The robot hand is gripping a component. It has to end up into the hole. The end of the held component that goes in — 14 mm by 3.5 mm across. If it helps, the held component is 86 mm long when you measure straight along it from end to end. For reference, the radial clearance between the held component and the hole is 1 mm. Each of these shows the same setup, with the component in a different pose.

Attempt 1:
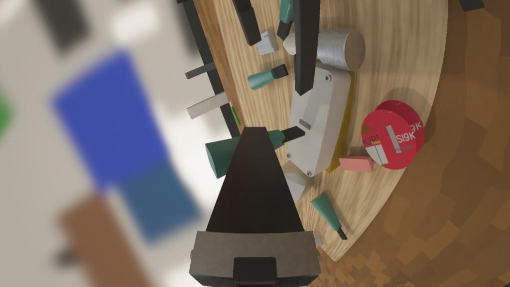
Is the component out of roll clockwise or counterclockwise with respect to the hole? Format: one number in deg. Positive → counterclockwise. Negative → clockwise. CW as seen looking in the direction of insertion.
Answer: 1
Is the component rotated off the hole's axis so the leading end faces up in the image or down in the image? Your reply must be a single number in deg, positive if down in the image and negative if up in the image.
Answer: 0
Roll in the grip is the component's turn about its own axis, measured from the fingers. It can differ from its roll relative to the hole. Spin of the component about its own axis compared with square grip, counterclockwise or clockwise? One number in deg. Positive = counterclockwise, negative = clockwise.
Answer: 0
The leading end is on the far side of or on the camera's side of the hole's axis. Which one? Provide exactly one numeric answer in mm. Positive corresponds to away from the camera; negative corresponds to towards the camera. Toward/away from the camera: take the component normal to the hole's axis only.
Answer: 1.6
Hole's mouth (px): (304,124)

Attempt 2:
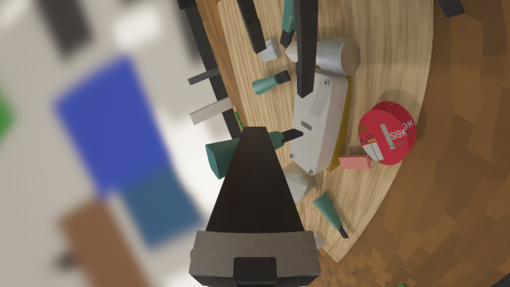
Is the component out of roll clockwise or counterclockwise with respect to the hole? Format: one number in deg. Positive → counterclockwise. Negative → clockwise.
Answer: 8
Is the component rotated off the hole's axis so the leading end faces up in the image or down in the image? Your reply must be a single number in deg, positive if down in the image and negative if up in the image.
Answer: -1
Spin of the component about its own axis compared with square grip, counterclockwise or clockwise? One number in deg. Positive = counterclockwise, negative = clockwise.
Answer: 9
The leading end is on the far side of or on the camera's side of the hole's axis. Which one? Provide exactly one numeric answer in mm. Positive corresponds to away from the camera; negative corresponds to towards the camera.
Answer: -4.3
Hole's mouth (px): (306,125)

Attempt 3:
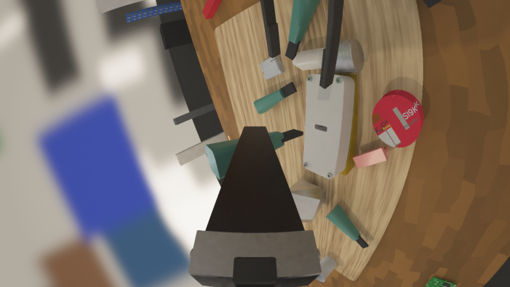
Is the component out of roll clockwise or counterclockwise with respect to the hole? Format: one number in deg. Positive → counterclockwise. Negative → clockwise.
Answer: 2
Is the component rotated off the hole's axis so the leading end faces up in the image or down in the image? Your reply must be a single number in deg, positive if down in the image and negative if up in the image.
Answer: -3
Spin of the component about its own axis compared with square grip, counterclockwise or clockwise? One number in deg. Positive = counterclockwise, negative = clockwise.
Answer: 14
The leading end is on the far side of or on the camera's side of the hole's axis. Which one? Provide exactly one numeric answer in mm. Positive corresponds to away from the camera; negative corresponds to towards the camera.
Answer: 5.4
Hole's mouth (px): (320,127)

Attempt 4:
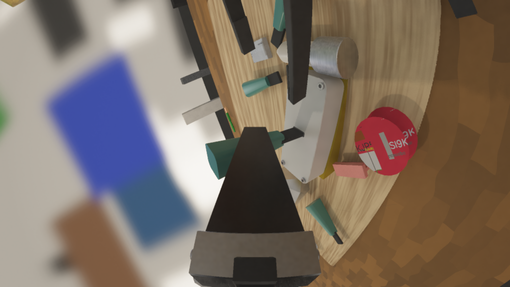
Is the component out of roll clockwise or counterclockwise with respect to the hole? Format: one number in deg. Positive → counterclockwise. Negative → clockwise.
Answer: 0
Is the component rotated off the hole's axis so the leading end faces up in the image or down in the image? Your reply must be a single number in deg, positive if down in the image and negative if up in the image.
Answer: 0
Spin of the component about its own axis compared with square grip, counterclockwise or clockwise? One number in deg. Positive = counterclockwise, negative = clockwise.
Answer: 0
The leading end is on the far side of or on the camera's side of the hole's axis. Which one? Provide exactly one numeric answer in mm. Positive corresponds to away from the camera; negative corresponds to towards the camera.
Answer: 0.0
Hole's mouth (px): (298,131)

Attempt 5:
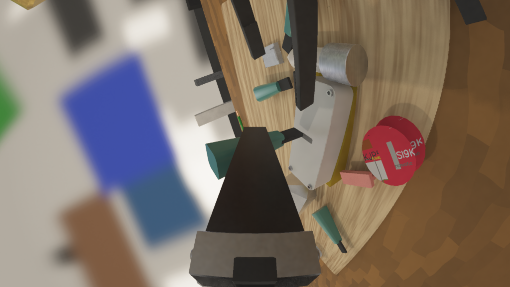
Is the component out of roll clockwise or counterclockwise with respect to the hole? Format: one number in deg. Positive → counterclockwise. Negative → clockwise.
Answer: -1
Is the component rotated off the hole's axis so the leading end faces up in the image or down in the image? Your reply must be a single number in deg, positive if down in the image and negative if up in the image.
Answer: -3
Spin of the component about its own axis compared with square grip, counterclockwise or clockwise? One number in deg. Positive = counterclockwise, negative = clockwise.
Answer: 0
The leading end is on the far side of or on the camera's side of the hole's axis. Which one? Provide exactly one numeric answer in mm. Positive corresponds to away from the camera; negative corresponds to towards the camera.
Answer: 3.4
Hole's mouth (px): (306,138)

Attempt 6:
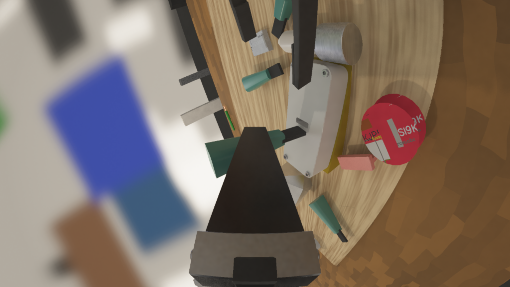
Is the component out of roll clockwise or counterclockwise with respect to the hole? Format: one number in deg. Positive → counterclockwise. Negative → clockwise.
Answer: -1
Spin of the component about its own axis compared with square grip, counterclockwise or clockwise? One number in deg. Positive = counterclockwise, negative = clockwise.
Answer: 0
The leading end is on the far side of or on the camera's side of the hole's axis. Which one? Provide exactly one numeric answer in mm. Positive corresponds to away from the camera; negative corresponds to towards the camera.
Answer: 2.5
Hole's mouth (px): (302,122)

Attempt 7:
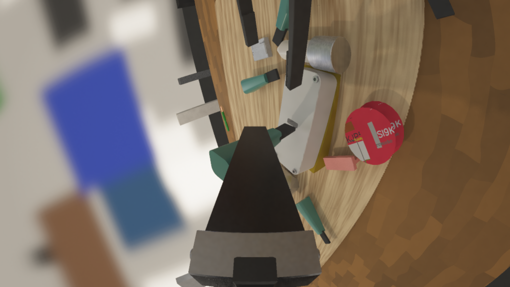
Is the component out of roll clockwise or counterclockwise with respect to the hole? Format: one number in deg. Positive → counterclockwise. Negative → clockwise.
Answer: 0
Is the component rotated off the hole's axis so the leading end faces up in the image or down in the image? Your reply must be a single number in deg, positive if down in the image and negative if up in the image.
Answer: -12
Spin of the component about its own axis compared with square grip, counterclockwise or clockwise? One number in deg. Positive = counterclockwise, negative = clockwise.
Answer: -1
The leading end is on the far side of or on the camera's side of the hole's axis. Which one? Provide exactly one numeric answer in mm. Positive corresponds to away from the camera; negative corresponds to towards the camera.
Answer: -0.9
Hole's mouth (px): (292,123)

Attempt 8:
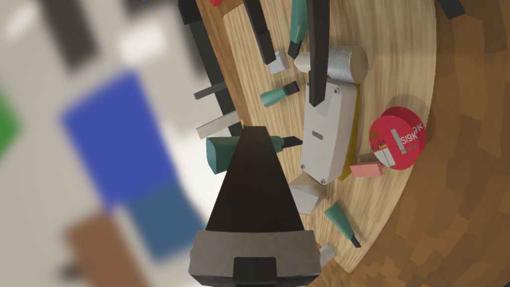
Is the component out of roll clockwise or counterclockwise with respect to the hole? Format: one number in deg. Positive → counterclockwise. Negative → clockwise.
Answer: 0
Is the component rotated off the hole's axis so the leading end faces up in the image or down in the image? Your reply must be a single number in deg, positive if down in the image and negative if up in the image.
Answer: 6
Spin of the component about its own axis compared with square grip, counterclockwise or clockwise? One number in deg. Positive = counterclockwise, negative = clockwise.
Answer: 5
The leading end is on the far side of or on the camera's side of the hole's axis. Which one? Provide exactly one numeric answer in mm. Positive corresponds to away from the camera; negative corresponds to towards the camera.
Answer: 3.2
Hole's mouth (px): (317,135)
